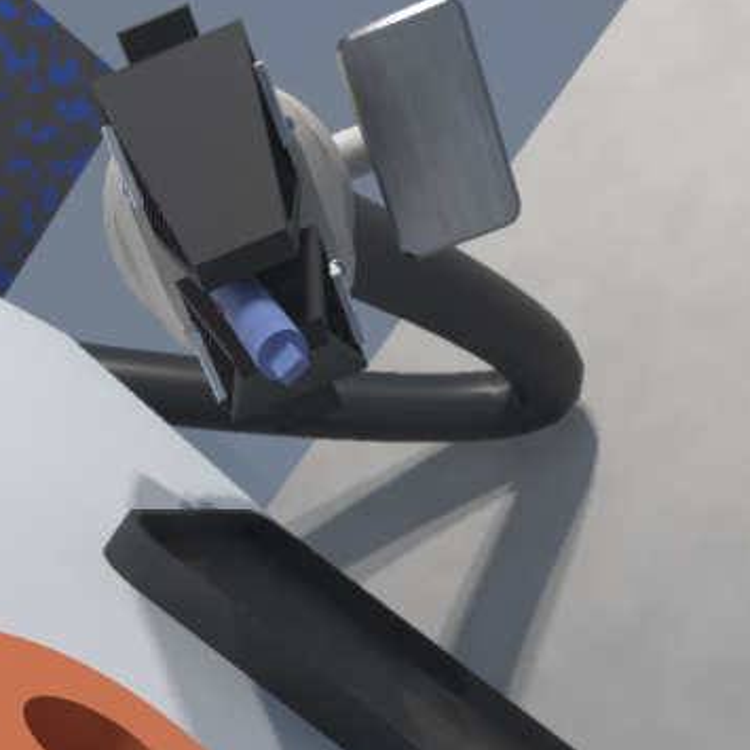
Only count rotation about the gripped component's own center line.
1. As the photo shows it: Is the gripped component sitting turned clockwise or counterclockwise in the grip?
counterclockwise
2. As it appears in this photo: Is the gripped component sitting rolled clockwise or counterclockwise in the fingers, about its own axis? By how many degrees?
counterclockwise, 23°
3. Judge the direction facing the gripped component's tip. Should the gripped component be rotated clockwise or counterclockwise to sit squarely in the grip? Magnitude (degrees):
clockwise, 23°
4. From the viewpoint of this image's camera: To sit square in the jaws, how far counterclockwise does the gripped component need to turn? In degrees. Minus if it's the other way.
-23
